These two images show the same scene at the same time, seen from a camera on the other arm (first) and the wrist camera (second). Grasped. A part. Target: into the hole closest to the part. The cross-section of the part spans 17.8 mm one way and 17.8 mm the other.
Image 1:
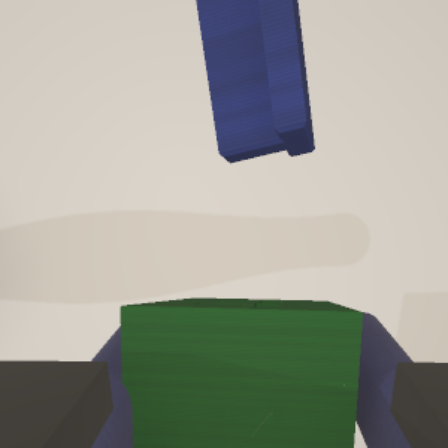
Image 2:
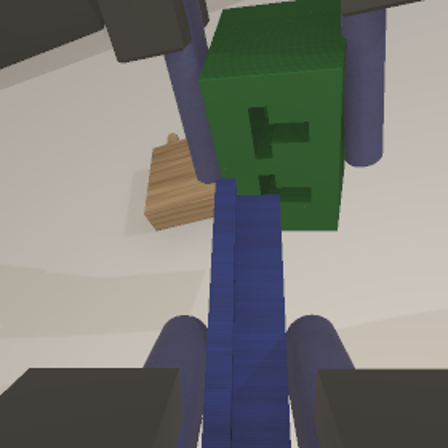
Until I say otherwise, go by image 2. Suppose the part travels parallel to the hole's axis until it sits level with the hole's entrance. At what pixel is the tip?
x=264, y=133

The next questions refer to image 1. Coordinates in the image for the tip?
x=266, y=150

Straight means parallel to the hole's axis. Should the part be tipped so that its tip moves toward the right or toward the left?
Its tip should move toward the left.

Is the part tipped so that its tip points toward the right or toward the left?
Its tip points toward the right.

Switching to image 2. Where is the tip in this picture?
x=248, y=202

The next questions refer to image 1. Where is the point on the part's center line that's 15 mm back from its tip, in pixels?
x=255, y=68

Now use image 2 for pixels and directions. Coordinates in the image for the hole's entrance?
x=279, y=133

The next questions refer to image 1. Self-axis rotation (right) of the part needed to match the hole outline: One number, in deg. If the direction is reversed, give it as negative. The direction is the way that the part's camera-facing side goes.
+8

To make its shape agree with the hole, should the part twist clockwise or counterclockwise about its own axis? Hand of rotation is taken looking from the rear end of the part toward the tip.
Counterclockwise

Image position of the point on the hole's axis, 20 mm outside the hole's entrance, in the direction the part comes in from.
x=240, y=205

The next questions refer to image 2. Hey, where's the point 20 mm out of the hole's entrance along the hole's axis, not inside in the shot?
x=270, y=178

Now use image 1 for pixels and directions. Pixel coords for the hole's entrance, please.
x=238, y=304

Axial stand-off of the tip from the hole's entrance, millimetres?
30.2 mm

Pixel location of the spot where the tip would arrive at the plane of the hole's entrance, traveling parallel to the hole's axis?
x=262, y=304

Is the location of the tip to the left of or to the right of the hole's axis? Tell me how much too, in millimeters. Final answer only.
5.0 mm right

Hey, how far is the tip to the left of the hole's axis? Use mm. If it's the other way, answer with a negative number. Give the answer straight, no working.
-5.0

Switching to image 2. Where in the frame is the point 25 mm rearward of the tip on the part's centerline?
x=247, y=269

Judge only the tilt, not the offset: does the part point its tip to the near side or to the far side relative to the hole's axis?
Far side

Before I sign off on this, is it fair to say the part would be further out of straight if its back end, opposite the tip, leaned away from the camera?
No
